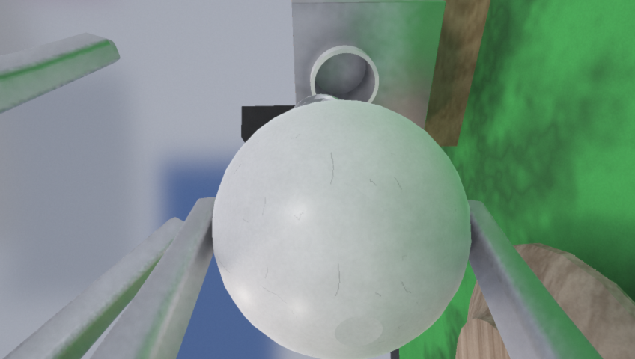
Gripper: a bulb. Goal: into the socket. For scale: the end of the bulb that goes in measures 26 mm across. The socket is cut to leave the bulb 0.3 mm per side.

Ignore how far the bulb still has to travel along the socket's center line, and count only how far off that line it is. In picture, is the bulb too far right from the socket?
No
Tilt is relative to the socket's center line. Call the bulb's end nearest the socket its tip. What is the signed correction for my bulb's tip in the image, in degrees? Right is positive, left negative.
2°
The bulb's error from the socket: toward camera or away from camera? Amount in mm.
Away from camera, 4.3 mm.
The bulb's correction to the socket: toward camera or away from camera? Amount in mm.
Toward camera, 4.3 mm.
